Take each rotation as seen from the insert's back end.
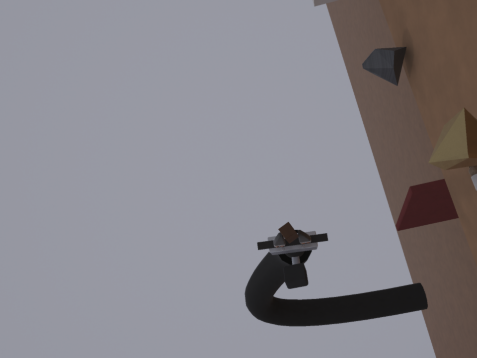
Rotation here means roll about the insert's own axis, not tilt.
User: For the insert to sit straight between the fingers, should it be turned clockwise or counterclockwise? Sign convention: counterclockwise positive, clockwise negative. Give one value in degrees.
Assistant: 28
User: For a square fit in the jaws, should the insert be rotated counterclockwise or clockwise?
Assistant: counterclockwise
